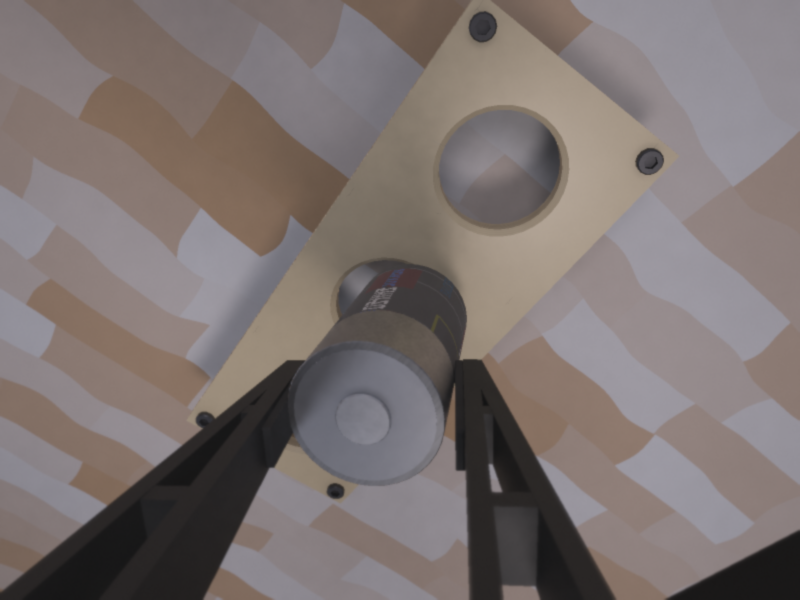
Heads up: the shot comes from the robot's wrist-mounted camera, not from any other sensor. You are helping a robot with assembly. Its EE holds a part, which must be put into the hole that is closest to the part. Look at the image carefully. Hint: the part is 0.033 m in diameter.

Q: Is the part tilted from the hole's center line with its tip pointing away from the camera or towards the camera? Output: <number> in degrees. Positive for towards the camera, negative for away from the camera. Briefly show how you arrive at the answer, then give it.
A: Tip at x=411, y=317
50 mm back along its center line: x=375, y=392
If it were straight, that would be at x=397, y=431
The difference has a component of 30.9 px towards the camera
At about 3.47 px/mm, that's 30.9 / 3.47 = 8.9 mm
Its rear end leans asin(8.9 / 50) = 10° that way, so its tip points away from the camera
So: -10
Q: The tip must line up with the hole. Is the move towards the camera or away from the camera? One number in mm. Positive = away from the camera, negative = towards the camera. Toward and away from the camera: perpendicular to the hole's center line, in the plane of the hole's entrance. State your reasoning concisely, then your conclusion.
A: Tip at x=411, y=317, hole at x=388, y=310
Gap along the axis ≈ 7.6 mm
Pushed straight in, it lands at x=413, y=304
Its miss has a component of 10.0 px towards the camera
Scale that way ≈ 2.76 px/mm
Offset = 10.0 / 2.76 = 3.6 mm
So: 3.6
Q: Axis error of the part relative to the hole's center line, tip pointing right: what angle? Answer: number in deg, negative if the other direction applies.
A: 7
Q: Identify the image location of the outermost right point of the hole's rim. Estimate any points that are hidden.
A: x=441, y=319
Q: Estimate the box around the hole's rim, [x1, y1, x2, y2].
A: [335, 262, 441, 354]
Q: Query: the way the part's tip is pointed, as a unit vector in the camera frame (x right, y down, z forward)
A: [0.18, -0.31, 0.94]
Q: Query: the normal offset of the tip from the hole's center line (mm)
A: 8.3 mm
